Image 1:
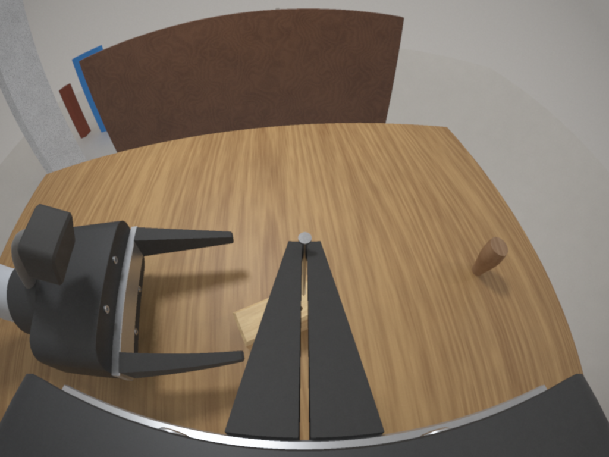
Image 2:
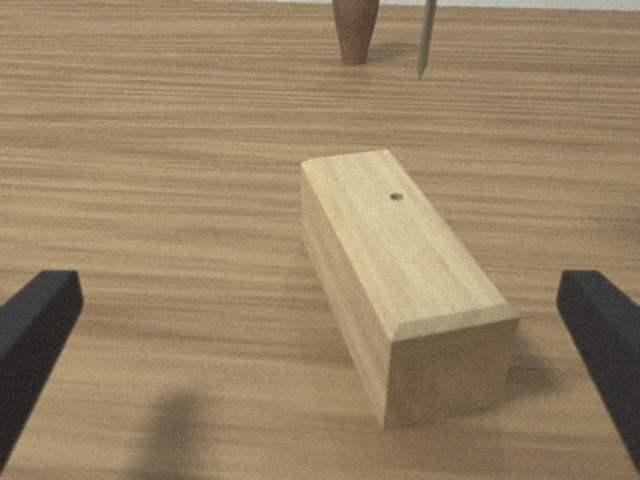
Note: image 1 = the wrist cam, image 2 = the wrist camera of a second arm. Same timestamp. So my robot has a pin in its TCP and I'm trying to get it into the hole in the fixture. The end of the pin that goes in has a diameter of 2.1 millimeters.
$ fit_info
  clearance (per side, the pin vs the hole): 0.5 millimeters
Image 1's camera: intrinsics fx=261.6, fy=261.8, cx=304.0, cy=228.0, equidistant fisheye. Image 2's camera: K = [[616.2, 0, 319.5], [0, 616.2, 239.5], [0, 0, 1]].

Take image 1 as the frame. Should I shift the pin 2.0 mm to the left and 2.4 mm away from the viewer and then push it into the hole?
Not yet. Tilt the pin's rear end 3° away from the viewer, pivoting on its bottom. Then make that move, and push it straight in.

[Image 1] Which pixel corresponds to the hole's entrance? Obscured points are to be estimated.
(300,308)

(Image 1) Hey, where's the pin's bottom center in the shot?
(303,295)

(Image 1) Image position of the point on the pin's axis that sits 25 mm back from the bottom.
(304,276)

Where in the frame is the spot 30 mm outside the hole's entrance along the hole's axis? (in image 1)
(299,288)

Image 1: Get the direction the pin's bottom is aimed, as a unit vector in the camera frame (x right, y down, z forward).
[-0.01, 0.57, 0.82]

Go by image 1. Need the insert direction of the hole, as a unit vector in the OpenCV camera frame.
[0.00, 0.61, 0.79]

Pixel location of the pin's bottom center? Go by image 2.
(419,80)

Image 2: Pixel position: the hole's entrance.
(397,196)

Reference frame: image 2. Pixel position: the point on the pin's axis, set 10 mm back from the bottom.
(427,29)

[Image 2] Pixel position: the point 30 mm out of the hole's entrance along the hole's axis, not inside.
(408,63)

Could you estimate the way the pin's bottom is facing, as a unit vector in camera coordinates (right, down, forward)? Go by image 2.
[-0.06, 0.82, 0.58]

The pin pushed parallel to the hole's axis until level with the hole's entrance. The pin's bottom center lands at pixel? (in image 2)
(408,193)

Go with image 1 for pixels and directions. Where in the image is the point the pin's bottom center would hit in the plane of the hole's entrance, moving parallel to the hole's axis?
(303,311)
